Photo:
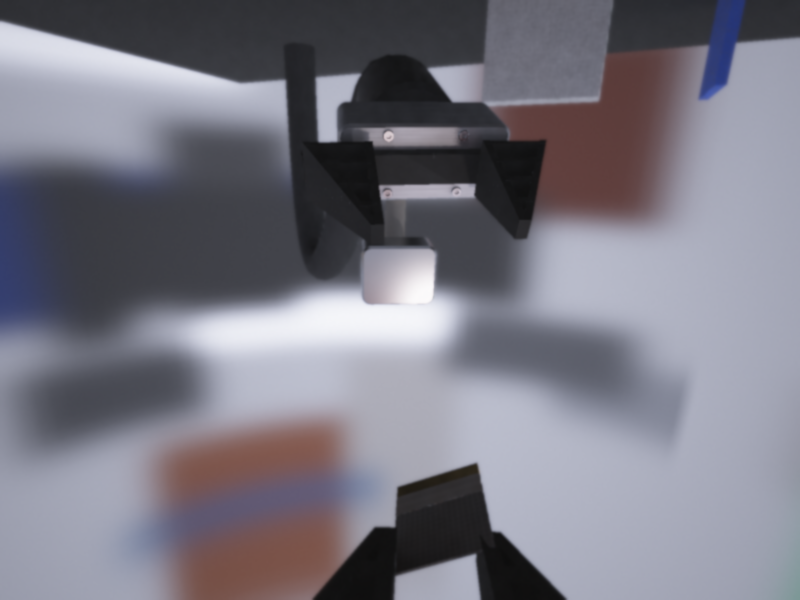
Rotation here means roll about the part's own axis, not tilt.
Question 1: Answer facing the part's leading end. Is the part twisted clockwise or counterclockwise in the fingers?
clockwise

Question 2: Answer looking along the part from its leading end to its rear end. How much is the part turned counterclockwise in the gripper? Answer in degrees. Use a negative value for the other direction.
-23

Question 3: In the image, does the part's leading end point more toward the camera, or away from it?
away
